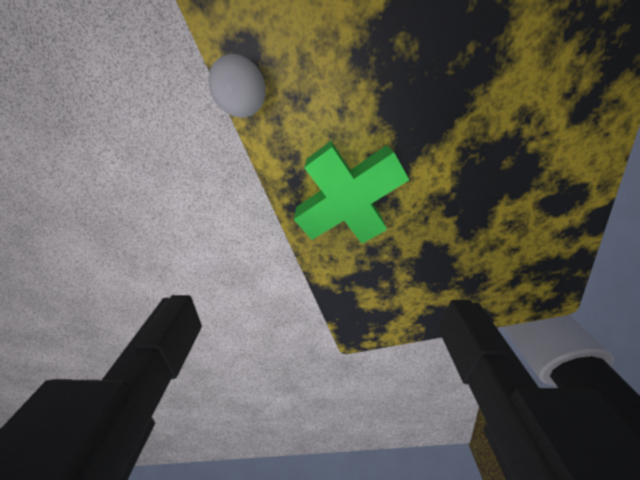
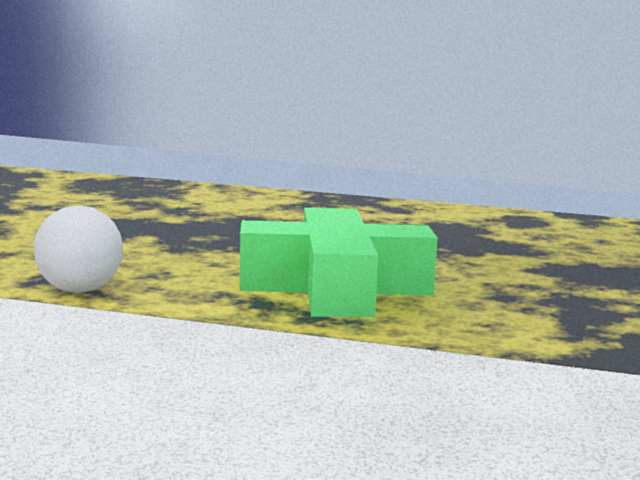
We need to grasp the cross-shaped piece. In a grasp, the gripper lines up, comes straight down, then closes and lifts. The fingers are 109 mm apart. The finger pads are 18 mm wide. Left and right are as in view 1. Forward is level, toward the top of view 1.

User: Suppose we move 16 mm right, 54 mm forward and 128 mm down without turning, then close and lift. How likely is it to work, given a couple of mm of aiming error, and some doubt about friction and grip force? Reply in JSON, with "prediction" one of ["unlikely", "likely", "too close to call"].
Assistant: {"prediction": "unlikely"}

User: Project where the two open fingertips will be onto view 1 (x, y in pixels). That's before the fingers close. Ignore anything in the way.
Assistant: [272, 131] and [415, 133]
